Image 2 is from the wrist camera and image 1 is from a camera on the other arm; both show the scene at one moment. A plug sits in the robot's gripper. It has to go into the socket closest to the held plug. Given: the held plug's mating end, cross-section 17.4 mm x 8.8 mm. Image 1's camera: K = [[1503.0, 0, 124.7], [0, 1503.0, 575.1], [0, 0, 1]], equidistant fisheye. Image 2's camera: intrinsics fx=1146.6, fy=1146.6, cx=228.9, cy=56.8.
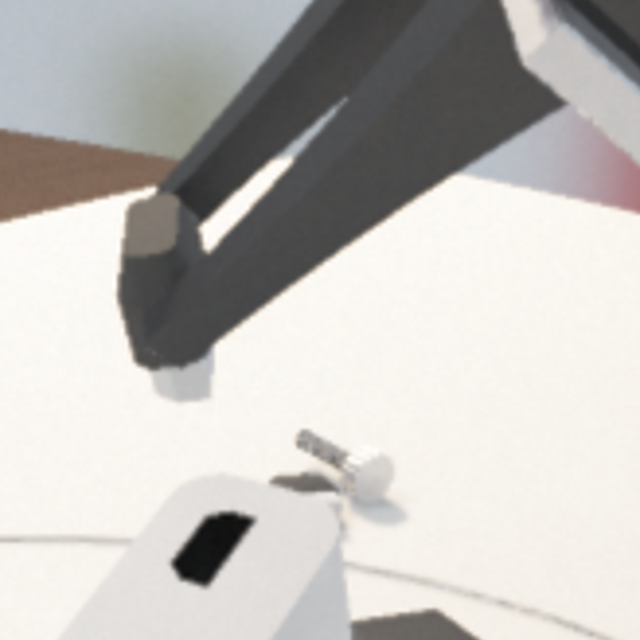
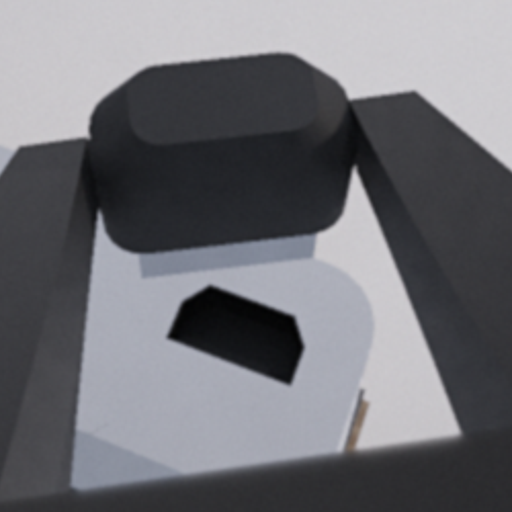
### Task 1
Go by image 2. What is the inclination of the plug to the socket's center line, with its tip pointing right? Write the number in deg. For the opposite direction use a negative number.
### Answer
-1
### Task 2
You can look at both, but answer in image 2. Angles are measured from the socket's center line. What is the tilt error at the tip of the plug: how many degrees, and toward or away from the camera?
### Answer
2° toward the camera
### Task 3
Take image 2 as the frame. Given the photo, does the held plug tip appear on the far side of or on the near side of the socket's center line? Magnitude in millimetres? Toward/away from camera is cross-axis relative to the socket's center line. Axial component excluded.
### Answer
Near side, 2.7 mm
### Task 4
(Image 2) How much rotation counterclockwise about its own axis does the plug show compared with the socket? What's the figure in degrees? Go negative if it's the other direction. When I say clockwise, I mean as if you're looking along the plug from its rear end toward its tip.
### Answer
29
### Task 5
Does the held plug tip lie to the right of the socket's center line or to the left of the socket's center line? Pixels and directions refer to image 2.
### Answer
Left
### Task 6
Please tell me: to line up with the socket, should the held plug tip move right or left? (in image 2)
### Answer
Right
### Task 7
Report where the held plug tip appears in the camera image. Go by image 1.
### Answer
[185, 368]
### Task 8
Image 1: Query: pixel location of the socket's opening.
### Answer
[210, 545]
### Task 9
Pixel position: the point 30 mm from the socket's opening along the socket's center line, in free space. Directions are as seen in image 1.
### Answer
[181, 413]
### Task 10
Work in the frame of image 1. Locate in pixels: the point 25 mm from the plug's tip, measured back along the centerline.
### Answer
[151, 230]
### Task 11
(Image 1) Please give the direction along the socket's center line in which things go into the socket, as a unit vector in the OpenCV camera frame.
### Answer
[0.19, 0.68, 0.71]
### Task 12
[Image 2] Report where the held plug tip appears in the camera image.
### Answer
[222, 229]
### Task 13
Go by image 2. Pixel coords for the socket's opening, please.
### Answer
[240, 330]
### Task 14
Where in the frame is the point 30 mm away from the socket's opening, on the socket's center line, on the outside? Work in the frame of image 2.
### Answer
[237, 243]
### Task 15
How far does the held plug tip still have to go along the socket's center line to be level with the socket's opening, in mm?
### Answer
40.4 mm
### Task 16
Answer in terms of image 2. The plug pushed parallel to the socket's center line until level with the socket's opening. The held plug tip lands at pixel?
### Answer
[229, 350]
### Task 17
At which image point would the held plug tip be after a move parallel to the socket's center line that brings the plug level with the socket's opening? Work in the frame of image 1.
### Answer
[225, 551]
